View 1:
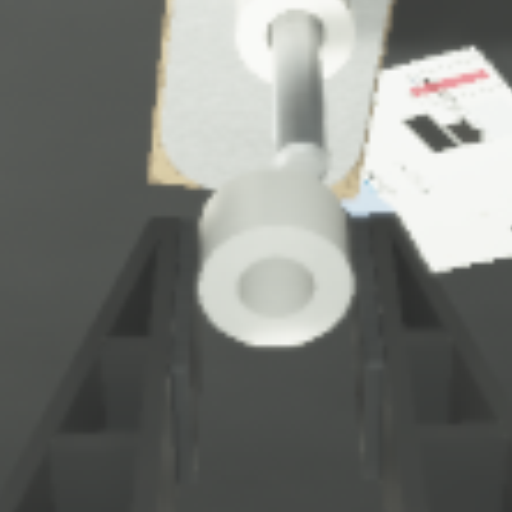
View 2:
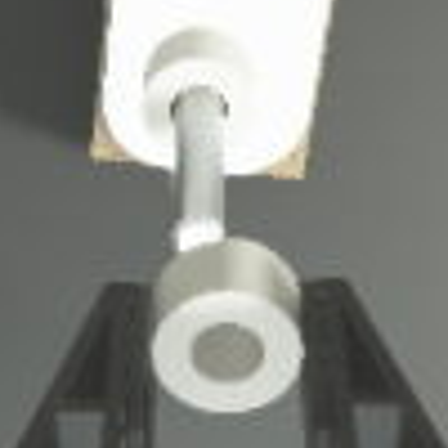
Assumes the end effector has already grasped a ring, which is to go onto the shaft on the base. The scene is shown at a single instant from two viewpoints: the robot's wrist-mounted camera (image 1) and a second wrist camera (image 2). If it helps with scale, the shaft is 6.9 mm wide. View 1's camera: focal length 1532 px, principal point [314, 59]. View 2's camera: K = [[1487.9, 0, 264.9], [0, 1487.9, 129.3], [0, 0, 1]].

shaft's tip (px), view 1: [301, 170]
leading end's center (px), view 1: [273, 226]
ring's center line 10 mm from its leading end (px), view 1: [275, 280]
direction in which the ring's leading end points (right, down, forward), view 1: [-0.05, -0.51, 0.86]
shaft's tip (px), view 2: [197, 241]
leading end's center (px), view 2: [227, 296]
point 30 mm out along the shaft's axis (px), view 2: [196, 395]
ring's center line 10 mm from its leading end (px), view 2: [227, 346]
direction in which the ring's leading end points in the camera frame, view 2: [-0.02, -0.48, 0.88]
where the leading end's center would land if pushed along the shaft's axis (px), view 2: [226, 241]
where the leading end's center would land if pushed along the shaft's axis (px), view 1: [272, 170]
